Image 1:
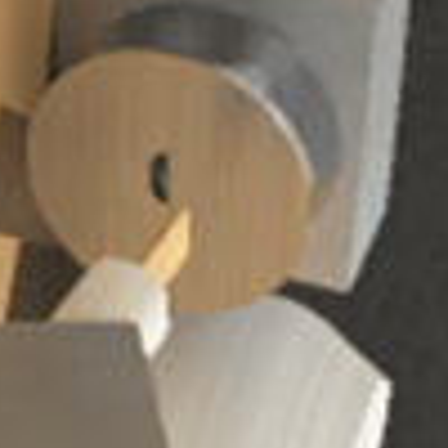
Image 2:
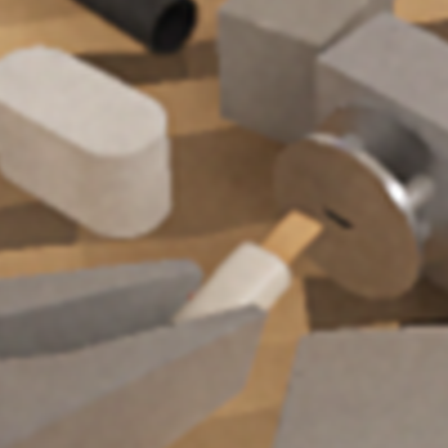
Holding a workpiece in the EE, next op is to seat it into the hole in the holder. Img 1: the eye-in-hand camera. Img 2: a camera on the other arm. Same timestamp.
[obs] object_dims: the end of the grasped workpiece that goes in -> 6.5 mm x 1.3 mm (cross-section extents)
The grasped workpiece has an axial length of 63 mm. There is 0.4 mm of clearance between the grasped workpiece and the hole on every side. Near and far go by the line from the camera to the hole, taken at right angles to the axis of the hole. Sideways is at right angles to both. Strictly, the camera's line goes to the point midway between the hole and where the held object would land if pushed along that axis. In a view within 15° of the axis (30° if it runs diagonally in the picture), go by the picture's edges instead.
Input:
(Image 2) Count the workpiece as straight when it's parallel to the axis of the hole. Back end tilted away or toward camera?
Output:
away
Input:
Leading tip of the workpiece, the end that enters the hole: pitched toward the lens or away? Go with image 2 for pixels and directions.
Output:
Toward the lens
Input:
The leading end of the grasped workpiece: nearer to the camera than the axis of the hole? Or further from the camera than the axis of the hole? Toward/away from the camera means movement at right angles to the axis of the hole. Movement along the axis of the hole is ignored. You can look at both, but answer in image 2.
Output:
Nearer
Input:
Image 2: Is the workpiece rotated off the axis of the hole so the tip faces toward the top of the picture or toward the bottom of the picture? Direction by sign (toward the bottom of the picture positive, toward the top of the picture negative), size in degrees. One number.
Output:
-6.4
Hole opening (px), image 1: (159, 177)
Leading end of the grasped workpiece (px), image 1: (182, 229)
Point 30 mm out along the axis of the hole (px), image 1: (52, 330)
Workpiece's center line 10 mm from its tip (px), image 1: (141, 283)
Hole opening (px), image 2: (338, 219)
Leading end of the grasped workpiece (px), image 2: (308, 221)
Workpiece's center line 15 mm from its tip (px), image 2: (258, 273)
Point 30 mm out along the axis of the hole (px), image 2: (229, 307)
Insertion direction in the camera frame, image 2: [0.66, -0.62, 0.42]
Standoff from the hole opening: 0.0086 m
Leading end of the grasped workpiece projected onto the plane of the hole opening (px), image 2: (339, 196)
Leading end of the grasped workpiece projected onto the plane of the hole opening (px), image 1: (208, 188)
